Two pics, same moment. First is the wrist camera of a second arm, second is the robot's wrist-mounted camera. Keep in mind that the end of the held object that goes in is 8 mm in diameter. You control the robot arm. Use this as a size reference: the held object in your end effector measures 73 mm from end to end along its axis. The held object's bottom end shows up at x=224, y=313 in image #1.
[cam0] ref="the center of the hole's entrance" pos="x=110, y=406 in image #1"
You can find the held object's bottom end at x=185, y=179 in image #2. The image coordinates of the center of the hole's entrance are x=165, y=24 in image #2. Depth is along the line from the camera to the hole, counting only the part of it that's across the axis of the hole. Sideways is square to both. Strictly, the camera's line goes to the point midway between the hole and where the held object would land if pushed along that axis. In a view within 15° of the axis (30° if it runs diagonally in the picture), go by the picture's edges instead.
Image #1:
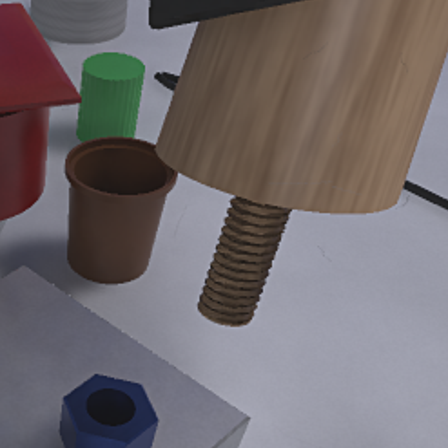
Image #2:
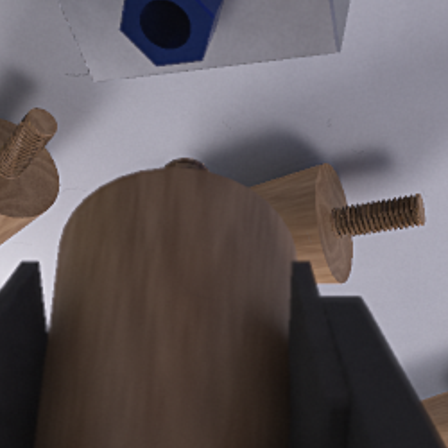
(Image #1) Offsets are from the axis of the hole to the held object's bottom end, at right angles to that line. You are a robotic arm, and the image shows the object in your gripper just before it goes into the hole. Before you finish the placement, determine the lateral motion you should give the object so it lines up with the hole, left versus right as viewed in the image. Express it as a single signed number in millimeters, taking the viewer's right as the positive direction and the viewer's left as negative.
-13.3 mm
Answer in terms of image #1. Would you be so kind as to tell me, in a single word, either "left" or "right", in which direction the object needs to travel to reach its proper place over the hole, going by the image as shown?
left
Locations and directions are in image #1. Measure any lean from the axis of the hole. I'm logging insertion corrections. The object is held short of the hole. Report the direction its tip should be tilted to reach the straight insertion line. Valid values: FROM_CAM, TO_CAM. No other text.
FROM_CAM
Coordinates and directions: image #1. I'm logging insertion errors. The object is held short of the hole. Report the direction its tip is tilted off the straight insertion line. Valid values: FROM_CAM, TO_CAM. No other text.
TO_CAM
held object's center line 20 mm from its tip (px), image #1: x=270, y=175
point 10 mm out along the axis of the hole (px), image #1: x=118, y=366
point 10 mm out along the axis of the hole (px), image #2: x=148, y=58
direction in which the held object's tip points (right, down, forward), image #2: [0.00, -0.67, 0.74]
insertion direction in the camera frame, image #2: [0.20, -0.76, 0.62]
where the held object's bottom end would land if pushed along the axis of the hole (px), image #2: x=221, y=83
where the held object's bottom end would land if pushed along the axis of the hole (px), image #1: x=187, y=425
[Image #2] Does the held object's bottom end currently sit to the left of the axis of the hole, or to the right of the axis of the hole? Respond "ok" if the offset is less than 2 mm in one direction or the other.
right
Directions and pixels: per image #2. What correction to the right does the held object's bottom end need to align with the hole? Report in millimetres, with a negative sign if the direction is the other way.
-12.2
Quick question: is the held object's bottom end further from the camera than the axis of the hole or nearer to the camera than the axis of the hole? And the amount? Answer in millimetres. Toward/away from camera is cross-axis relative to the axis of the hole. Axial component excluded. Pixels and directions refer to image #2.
further, 5.2 mm
